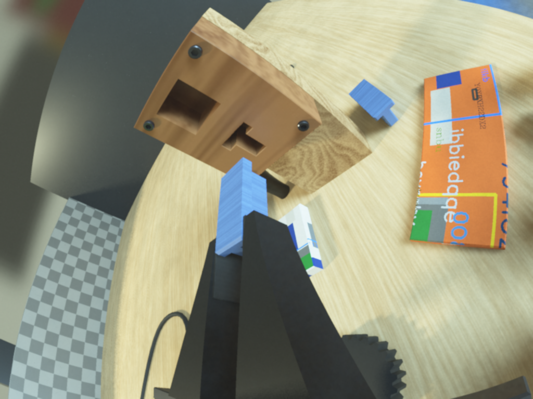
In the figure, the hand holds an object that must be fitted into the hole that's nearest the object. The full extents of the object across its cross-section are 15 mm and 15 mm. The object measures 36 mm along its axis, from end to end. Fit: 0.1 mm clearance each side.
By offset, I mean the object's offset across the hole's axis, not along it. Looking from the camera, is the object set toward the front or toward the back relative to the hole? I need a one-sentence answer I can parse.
It is set toward the back.

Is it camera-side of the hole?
No.

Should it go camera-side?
Yes.
